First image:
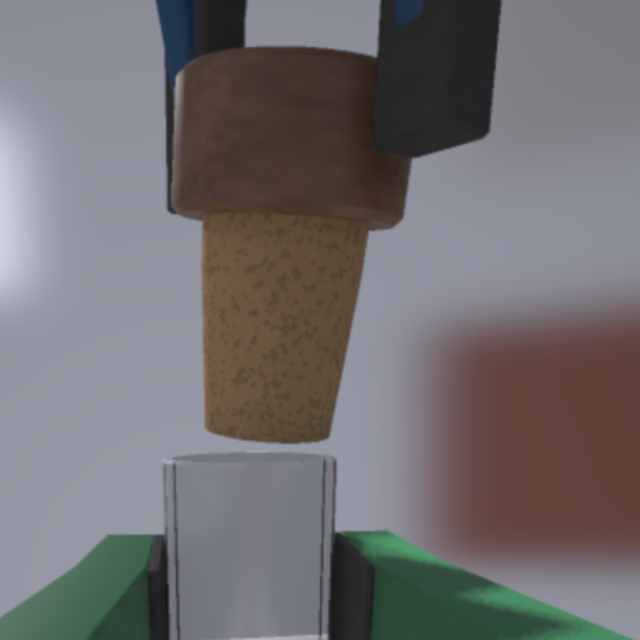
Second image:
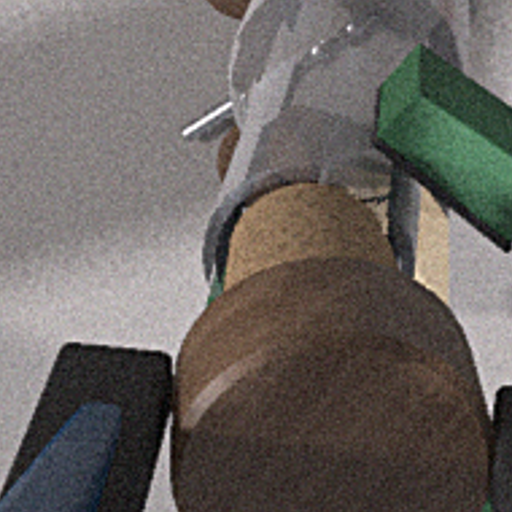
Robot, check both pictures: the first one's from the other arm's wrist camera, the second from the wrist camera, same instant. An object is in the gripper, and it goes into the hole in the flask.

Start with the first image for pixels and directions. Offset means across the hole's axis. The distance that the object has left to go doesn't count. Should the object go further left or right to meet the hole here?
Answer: left

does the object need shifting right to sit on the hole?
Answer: no

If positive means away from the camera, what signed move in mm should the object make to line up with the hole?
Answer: -1.9 mm

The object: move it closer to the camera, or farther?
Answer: Closer

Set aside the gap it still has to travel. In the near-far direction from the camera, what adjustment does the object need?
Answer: Move it nearer the camera.

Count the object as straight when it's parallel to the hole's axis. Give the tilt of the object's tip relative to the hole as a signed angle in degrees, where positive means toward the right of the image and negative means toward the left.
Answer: -5°

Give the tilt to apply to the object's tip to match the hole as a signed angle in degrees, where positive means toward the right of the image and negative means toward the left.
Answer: +5°

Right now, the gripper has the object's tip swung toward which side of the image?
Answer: Left

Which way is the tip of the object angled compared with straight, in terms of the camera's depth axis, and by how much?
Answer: Away from the camera, 8°

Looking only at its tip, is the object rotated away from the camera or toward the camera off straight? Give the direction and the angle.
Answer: Away from the camera, 8°

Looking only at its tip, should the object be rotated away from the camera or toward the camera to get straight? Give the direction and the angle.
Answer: Toward the camera, 8°
